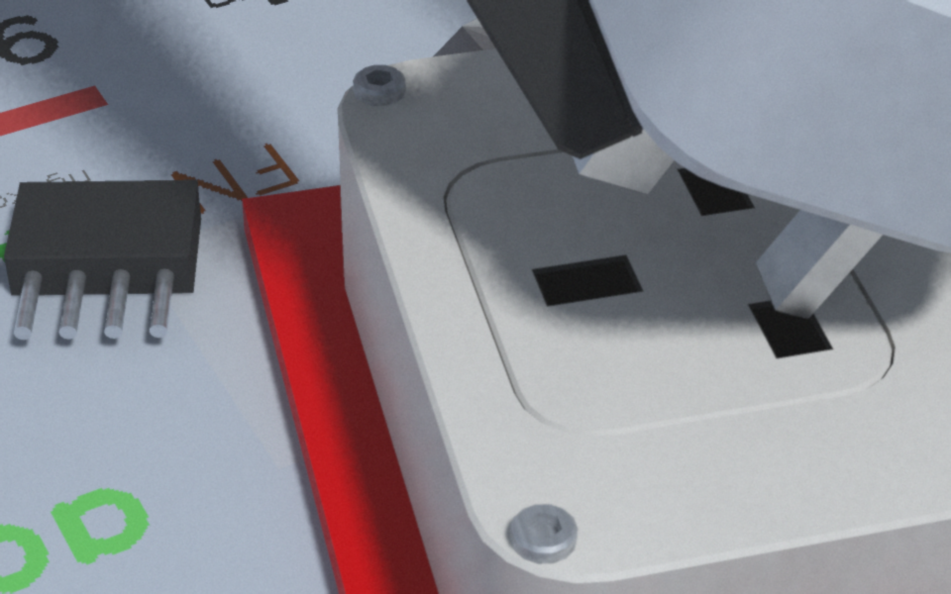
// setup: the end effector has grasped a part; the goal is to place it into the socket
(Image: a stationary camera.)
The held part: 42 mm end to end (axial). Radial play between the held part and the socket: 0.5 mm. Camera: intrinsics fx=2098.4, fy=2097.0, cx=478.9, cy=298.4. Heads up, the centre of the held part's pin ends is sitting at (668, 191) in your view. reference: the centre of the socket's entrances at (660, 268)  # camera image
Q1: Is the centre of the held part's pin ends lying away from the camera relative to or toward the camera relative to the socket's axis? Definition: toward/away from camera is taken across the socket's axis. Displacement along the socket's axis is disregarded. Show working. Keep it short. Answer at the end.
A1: Bottom at (668, 191), socket at (660, 268)
Gap along the axis ≈ 7.9 mm
Pushed straight in, it lands at (662, 254)
Its miss has a component of 14.3 px away from the camera
Scale that way ≈ 6.46 px/mm
Offset = 14.3 / 6.46 = 2.2 mm
Final answer: away
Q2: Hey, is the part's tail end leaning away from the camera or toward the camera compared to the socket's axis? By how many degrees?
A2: away, 5°
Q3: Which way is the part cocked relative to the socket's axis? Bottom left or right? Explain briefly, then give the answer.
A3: Bottom at (668, 191)
20 mm back along its center line: (787, 40)
If it were straight, that would be at (683, 18)
The difference has a component of 106.4 px right
At about 11.04 px/mm, that's 106.4 / 11.04 = 9.6 mm
Its tail end leans asin(9.6 / 20) = 29° that way, so its bottom points left
Final answer: left
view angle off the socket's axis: 50°
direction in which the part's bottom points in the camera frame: [-0.50, 0.66, 0.56]
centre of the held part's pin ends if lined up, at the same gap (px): (665, 206)
